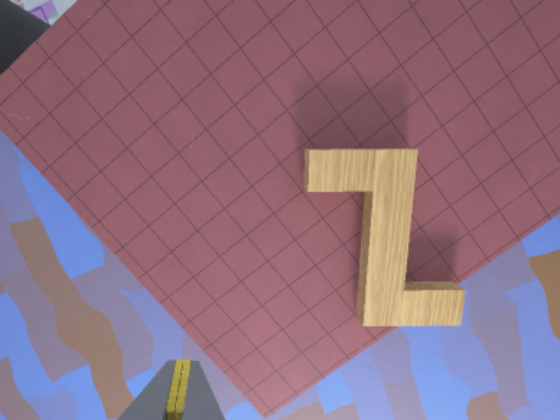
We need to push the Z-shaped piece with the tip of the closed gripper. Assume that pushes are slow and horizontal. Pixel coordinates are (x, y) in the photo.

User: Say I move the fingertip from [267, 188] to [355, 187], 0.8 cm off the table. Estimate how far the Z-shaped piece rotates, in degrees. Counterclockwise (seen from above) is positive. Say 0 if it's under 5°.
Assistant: -17
